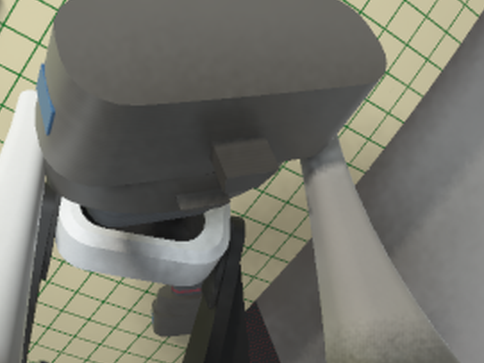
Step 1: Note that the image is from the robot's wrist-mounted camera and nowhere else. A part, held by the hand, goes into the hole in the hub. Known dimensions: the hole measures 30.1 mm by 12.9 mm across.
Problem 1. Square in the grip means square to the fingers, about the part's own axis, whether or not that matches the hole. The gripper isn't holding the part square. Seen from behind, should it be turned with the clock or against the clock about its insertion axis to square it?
It should be turned with the clock.
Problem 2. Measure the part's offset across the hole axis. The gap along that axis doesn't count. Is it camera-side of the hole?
Yes.
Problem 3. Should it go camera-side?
No.
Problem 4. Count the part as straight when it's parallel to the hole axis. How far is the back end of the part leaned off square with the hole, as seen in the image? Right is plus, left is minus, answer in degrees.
3.7°
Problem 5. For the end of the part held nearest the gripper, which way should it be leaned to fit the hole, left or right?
left
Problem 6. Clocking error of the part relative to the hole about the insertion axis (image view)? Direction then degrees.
CCW 22.7 deg
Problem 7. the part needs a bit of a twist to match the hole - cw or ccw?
cw
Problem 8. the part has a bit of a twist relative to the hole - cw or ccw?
ccw
